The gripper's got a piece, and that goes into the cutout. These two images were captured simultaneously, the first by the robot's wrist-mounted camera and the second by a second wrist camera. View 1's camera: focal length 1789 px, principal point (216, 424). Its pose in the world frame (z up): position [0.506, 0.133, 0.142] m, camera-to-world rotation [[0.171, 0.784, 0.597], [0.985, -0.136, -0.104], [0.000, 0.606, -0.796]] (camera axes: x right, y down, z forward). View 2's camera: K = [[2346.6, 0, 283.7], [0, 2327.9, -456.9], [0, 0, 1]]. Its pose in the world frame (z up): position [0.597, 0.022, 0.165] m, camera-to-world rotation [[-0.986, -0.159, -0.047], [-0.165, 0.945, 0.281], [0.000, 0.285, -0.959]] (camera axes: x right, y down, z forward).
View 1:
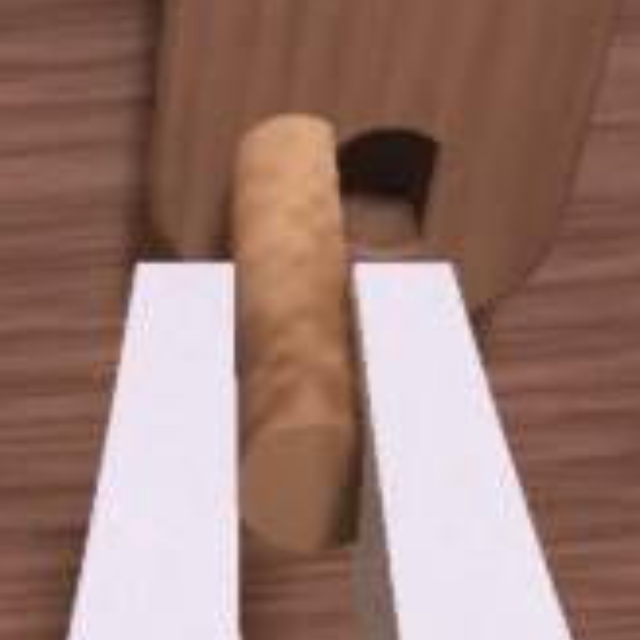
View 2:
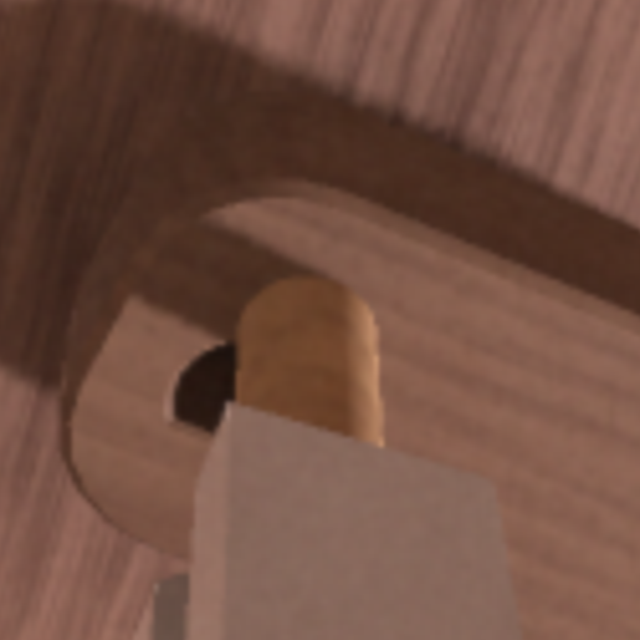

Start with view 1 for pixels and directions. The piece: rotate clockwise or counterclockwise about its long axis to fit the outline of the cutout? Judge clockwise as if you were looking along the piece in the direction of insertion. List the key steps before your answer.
Across its tip, its midline runs from (243, 172) to (343, 172)
Matched to the cutout, that would run from (243, 167) to (342, 177)
So it's rolled about 6° counterclockwise
Final answer: clockwise
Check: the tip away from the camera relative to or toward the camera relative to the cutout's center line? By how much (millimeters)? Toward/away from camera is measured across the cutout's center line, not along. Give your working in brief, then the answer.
View 1: tip at (293, 172), cutout at (387, 194)
View 2: tip at (307, 335), cutout at (245, 409)
Let g be the gap along the axis, d the offset away from view 1's camera, and s the offset to the right in view 1
s ≈ -7.4 mm
In view 1 it looks -3.0 mm out along the axis: 0.51 g + 0.86 d + 0.04 s = -3.0
In view 2 it looks -5.3 mm out along the axis: 0.6 g - 0.14 d + 0.79 s = -5.3
Solving: g = 0.2 mm, d = -3.2 mm
Final answer: toward, 3.2 mm
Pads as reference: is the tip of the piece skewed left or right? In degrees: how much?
0 degrees
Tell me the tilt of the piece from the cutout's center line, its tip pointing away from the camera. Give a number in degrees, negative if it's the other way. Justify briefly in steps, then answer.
If it were straight, the piece would be seen about 29° from end-on
It's seen about 29° from end-on
Its back end leans 29 - 29 = 0°
Final answer: 0
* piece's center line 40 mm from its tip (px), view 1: (314, 486)
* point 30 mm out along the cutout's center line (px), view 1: (421, 416)
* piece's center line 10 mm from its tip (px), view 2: (308, 421)
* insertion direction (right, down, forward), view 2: [0.00, -0.28, 0.96]
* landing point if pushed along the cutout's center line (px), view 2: (307, 334)
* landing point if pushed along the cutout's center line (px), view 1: (293, 171)
